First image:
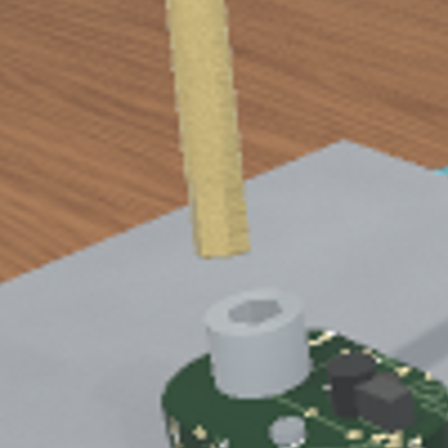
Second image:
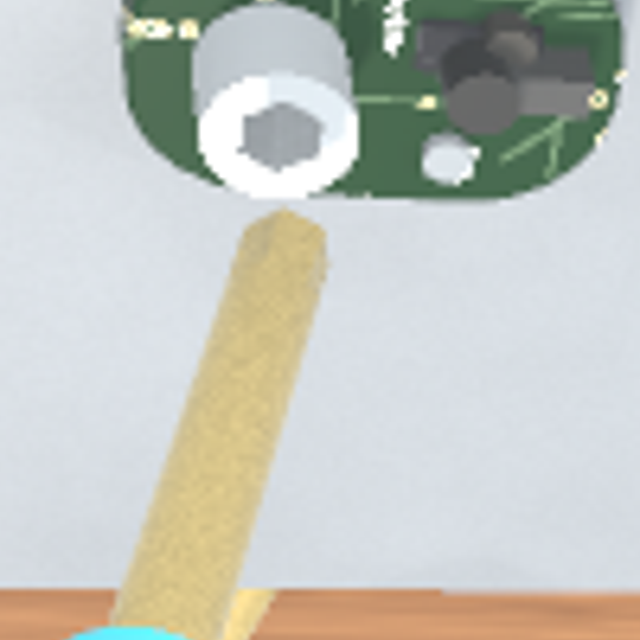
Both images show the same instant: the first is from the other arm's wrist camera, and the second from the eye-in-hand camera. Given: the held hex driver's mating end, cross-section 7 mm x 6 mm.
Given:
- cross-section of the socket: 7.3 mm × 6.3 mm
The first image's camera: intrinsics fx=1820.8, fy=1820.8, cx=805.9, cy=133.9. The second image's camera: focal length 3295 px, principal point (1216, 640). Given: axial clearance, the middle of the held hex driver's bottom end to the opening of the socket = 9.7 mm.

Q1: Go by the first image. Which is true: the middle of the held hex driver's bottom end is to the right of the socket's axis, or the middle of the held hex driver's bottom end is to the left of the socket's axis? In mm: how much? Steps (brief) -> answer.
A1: Tip at (223, 254), socket at (253, 311)
Gap along the axis ≈ 9.7 mm
Pushed straight in, it lands at (233, 321)
Its miss has a component of 21.3 px to the left
Scale that way ≈ 8.08 px/mm
Offset = 21.3 / 8.08 = 2.6 mm
Final answer: left, 2.6 mm
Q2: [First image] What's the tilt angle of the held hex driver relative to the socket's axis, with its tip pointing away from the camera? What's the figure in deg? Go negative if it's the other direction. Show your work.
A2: If it were straight, the held hex driver would be seen about 64° from end-on
It's seen about 83° from end-on
Its rear end leans 83 - 64 = 19° further from the camera, so its tip points nearer to the camera
Final answer: -19
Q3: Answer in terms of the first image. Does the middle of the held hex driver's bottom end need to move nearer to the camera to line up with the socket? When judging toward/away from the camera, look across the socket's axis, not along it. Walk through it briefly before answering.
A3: The first image: tip at (223, 254), socket at (253, 311)
The second image: tip at (288, 244), socket at (280, 137)
Let g be the gap along the axis, d the offset away from the first image's camera, and s the offset to the right in the first image
s ≈ -2.6 mm
In the first image it looks 7.8 mm out along the axis: 0.89 g + 0.46 d = 7.8
In the second image it looks 8.4 mm out along the axis: 0.62 g - 0.55 d - 0.56 s = 8.4
Solving: g = 9.7 mm, d = -1.7 mm
Final answer: no
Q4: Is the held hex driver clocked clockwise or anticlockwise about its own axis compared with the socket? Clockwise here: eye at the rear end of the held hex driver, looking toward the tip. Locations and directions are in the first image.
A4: anticlockwise
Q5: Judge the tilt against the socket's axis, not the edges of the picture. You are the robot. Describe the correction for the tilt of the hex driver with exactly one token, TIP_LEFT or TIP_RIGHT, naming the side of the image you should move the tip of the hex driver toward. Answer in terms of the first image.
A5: TIP_RIGHT
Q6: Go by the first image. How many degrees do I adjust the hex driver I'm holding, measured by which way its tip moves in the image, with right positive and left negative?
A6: 3°
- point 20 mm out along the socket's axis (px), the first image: (232, 172)
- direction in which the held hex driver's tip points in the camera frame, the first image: [0.08, 0.99, 0.09]
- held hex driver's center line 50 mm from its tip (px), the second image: (184, 573)
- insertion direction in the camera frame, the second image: [-0.27, -0.72, 0.64]
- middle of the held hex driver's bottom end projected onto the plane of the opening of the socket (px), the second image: (276, 168)
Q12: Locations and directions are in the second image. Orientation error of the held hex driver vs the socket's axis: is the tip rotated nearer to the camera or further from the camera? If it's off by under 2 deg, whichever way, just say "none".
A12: further
